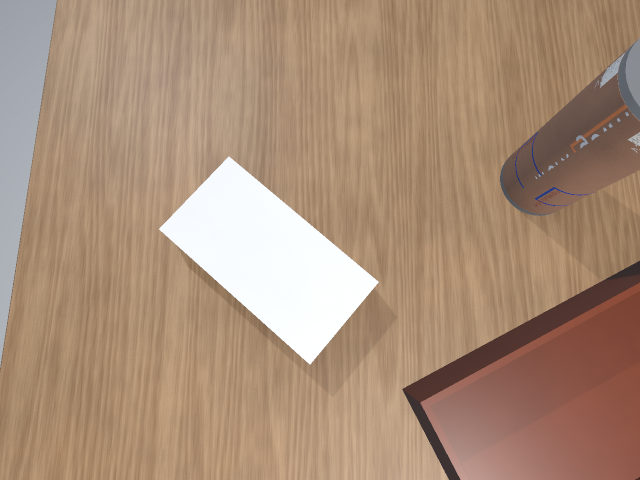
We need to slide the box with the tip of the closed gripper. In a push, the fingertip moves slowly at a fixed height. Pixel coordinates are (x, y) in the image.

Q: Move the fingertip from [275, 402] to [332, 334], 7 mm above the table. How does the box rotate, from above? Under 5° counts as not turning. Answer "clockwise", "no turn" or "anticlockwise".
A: anticlockwise
